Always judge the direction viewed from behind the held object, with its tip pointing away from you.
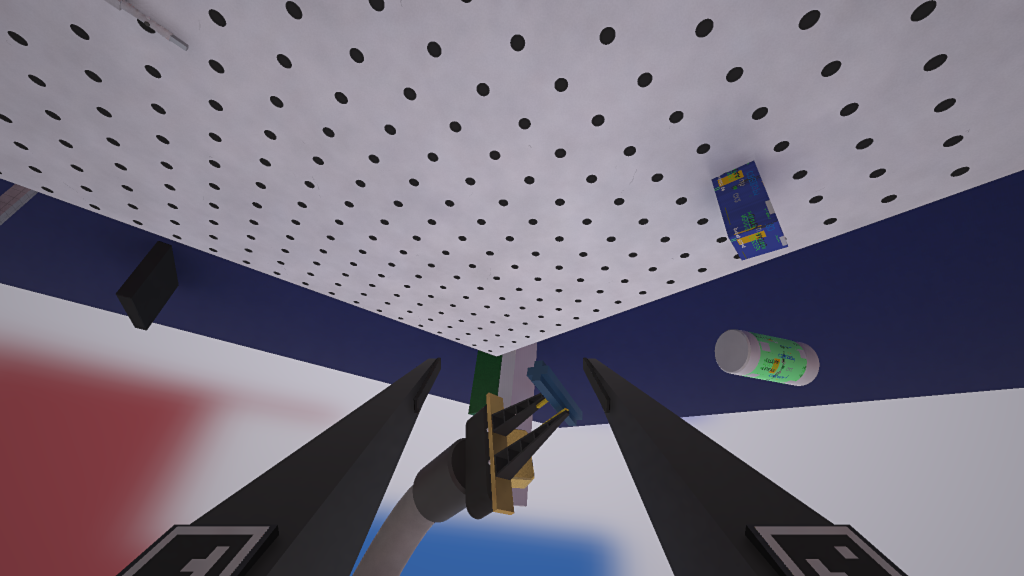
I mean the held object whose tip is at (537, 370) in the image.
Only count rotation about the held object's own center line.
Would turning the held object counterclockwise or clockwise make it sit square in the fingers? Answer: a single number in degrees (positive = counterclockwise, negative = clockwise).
-18
